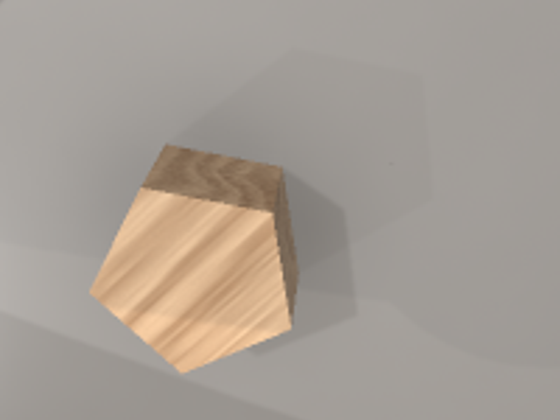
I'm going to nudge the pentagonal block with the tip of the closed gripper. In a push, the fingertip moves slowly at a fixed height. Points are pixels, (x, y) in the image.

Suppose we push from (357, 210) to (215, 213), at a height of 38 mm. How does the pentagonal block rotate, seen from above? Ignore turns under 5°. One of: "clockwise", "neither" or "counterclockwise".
counterclockwise

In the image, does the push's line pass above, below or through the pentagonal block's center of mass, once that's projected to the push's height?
Above it

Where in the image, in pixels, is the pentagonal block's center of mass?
(204, 254)

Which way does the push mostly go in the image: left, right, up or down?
left
